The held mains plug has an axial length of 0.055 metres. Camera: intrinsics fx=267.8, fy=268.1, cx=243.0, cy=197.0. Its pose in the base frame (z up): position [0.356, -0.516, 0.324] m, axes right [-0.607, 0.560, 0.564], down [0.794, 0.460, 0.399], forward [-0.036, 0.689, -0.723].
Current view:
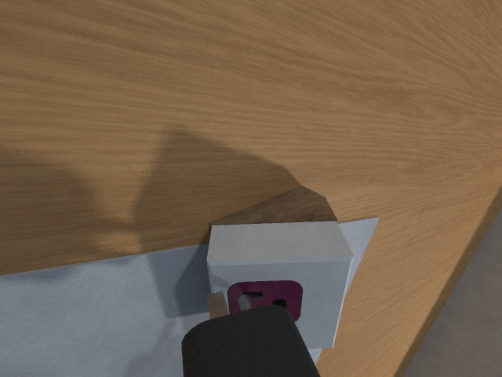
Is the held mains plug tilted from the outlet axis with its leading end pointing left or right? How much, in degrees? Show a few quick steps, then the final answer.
Leading end at [229, 301]
20 mm back along its center line: [241, 350]
If it were straight, that would be at [226, 352]
The difference has a component of 15.1 px right
At about 3.02 px/mm, that's 15.1 / 3.02 = 5.0 mm
Its rear end leans asin(5.0 / 20) = 14° that way, so its leading end points left
=> Left, 14°
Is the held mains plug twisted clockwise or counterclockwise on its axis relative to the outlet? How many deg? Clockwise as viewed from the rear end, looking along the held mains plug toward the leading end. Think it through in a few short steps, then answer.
Across its leading end, its midline runs from [208, 306] to [249, 296]
Matched to the outlet, that would run from [208, 306] to [249, 296]
So it's rolled about 0°
=> 0°
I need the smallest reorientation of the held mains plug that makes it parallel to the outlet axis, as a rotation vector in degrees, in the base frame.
[10, 11, 0]
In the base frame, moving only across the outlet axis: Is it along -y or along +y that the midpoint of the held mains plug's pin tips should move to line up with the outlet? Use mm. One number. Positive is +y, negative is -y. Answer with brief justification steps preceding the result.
Move right ≈ 14.6 mm, along [-0.63, 0.54, 0.56]
Move to the far side ≈ 7.4 mm, along [0.65, 0.76, -0.01]
y: 14.6 × 0.54 + 7.4 × 0.76 = 13.5 mm
=> 13.5
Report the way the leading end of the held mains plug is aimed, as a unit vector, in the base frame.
[-0.26, 0.21, -0.94]
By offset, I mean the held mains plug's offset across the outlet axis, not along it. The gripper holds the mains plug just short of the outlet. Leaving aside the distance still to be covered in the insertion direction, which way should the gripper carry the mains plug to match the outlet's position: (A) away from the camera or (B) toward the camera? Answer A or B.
A
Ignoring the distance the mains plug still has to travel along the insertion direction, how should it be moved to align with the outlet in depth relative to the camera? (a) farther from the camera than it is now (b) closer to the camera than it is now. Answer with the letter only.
a
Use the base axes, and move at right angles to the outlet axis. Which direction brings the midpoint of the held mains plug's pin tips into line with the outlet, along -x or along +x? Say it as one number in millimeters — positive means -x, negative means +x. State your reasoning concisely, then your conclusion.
Move right ≈ 14.6 mm, along [-0.63, 0.54, 0.56]
Move to the far side ≈ 7.4 mm, along [0.65, 0.76, -0.01]
x: 14.6 × -0.63 + 7.4 × 0.65 = -4.4 mm
=> 4.4
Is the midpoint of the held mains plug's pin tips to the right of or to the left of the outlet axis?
Left
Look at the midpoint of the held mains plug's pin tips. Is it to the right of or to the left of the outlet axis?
Left
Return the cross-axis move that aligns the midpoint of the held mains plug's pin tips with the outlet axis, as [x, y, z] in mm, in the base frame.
[-4.4, 13.5, 8.1]
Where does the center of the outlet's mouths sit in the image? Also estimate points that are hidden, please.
[265, 304]
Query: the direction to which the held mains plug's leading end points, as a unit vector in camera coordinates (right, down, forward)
[-0.26, -0.49, 0.83]
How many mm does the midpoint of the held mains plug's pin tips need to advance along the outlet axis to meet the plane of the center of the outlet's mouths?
3.8 mm
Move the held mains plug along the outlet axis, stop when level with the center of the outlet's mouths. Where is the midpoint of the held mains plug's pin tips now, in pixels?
[229, 293]
